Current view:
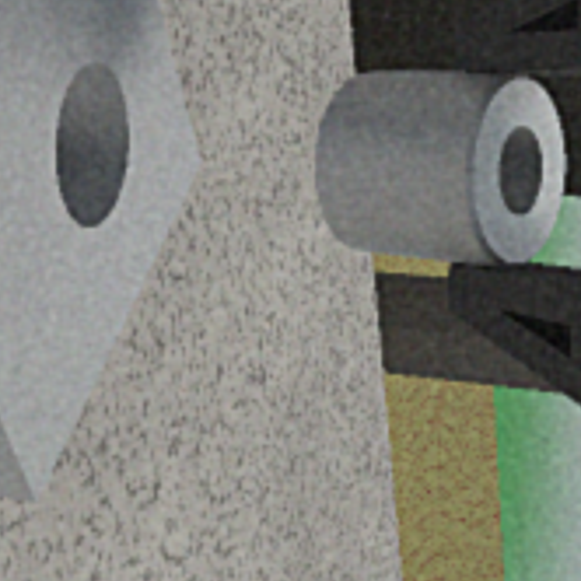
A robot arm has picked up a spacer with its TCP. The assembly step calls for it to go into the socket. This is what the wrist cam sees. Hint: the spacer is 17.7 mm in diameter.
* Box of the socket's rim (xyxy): [55, 61, 129, 227]
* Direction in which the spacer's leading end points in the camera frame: [-0.70, -0.01, 0.71]
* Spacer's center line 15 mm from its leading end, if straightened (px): (525, 169)
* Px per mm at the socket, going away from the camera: 4.1
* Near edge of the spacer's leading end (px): (314, 159)
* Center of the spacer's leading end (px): (368, 161)
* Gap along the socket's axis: 29.9 mm
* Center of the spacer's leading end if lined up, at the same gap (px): (366, 157)
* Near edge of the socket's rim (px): (55, 142)

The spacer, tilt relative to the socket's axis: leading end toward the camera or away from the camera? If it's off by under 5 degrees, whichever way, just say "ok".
Away

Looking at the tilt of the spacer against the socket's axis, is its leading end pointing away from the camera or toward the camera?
Away
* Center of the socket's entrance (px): (94, 144)
